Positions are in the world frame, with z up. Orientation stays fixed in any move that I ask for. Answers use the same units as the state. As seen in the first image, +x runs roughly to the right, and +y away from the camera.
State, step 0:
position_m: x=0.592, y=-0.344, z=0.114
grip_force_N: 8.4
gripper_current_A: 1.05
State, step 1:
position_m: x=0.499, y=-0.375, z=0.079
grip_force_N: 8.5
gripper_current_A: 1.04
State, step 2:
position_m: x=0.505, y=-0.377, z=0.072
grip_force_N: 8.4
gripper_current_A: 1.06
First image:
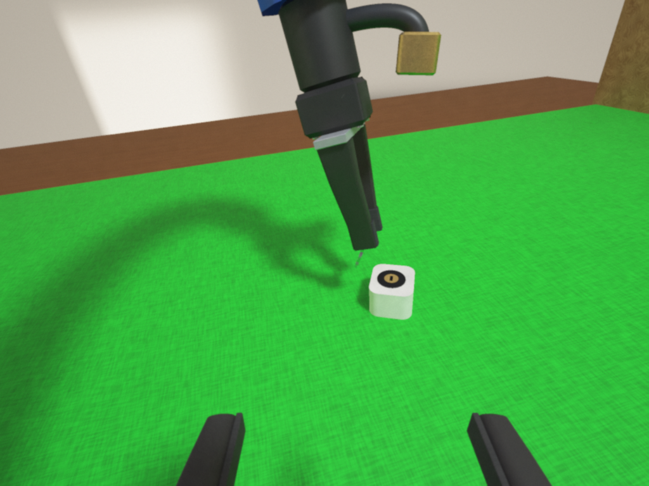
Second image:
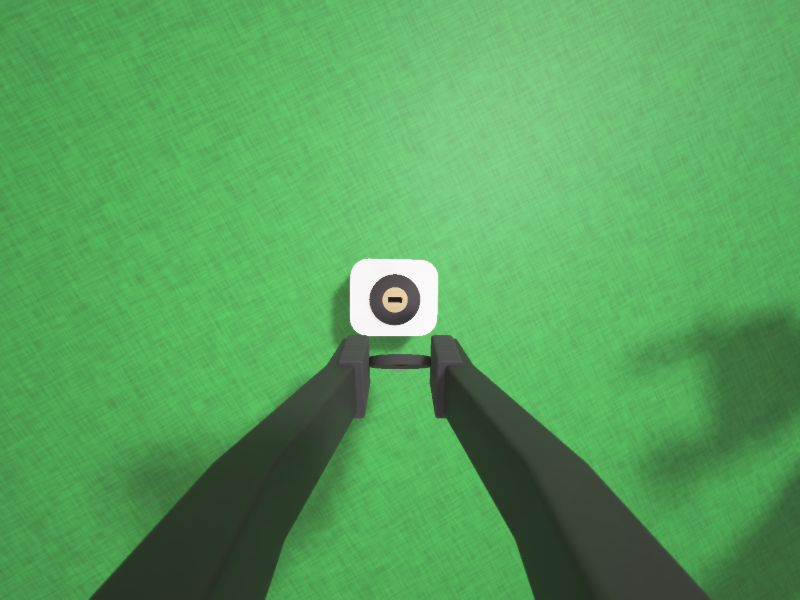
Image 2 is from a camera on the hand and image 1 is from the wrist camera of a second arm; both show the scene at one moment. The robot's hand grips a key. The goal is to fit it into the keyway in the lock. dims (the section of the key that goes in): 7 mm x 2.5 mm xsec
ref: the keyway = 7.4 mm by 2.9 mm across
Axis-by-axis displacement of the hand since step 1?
x=0.006, y=-0.002, z=-0.007
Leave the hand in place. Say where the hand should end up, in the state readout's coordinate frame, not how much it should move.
x=0.505, y=-0.377, z=0.072
